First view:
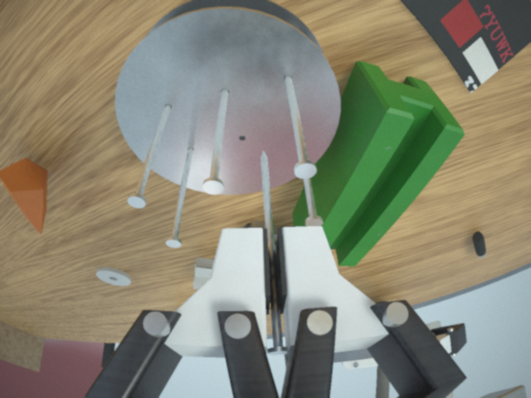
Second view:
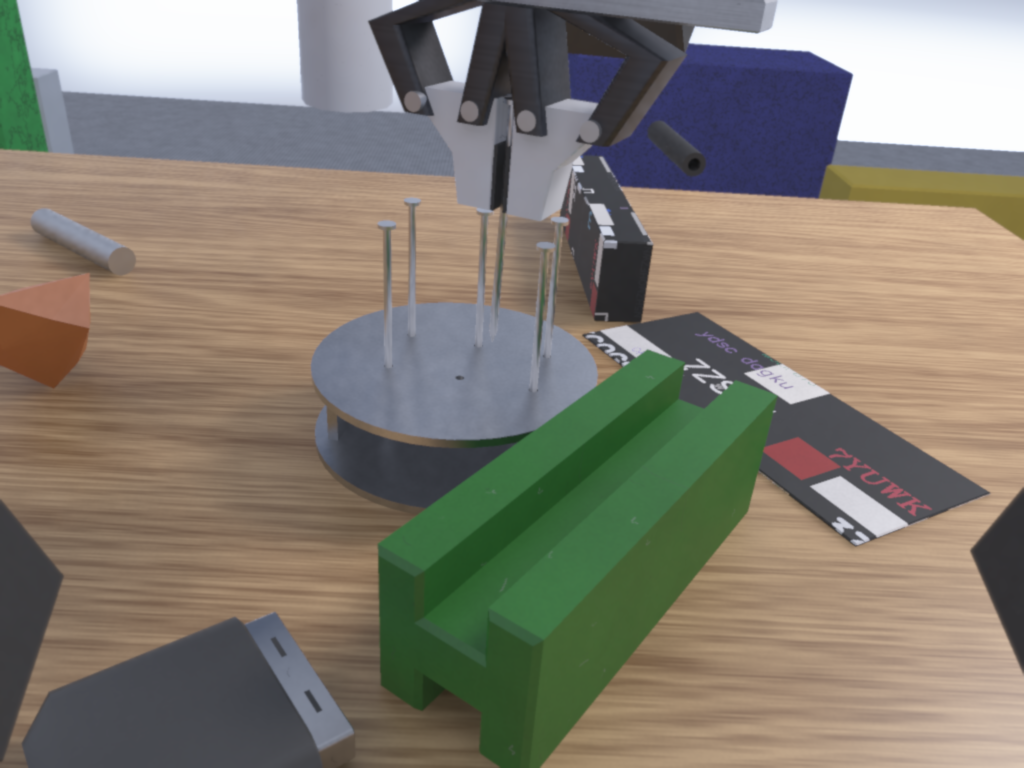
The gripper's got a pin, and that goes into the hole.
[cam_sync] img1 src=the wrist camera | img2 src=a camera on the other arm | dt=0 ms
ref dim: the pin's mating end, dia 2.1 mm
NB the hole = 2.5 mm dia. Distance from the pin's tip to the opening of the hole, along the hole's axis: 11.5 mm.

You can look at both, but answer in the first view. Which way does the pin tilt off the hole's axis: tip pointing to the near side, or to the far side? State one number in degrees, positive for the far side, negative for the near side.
1

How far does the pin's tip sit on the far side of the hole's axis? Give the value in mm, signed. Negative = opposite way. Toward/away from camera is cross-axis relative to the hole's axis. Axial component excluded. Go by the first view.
-3.8

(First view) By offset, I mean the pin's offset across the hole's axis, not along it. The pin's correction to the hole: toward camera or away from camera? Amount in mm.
Away from camera, 3.8 mm.

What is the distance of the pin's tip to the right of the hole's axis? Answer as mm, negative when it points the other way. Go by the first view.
7.3

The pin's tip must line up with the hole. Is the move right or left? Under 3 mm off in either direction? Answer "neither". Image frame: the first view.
left

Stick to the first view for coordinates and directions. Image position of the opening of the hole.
(242, 138)

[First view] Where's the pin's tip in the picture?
(263, 151)

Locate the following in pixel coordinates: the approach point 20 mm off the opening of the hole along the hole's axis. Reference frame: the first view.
(240, 178)

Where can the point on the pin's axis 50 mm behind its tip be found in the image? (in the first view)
(274, 300)

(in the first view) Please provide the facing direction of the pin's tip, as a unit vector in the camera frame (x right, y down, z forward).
[-0.05, -0.77, 0.64]

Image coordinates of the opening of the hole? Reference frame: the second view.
(459, 377)

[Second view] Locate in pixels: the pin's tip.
(492, 341)

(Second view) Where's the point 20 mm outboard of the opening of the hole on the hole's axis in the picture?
(462, 310)

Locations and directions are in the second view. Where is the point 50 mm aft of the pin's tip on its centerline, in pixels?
(509, 152)

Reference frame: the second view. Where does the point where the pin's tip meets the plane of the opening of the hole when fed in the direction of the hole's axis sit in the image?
(490, 379)

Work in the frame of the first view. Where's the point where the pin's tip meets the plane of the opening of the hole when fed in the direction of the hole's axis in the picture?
(262, 129)
